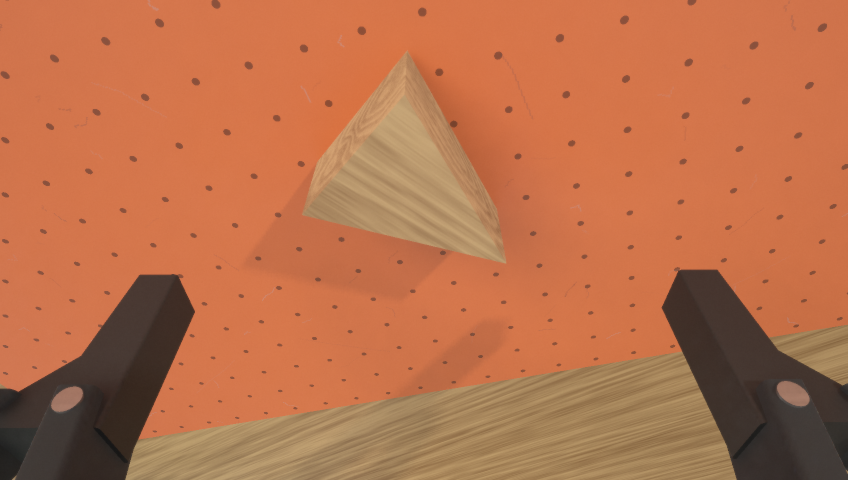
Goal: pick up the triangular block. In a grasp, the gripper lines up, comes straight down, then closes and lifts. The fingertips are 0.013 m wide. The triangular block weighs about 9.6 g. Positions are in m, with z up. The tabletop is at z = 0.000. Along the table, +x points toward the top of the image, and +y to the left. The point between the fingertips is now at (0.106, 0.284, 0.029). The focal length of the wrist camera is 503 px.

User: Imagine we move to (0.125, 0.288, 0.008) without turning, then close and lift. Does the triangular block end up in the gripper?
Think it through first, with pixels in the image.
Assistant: Open fingertips: (174, 167) and (644, 162)
Their height above the table: 0.008 m
Way in: clear.
The fingers overlap it by 0.013 m from their tips.
Width at the pads: 0.038 m
Once gripped, the pads press on it about 15° from head-on.
Weight: about 9.6 g
Center of mass: (408, 170), 0.004 m horizontally from the middle of where it's gripped
The pads can hold that.
Answer: Yes

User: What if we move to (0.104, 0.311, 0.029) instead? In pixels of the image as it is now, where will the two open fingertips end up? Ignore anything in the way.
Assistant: (67, 301) and (543, 297)

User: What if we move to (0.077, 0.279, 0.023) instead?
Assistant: (243, 350) and (643, 347)

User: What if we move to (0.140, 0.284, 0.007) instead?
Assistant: (173, 105) and (683, 99)

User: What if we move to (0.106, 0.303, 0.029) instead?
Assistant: (100, 294) and (582, 290)
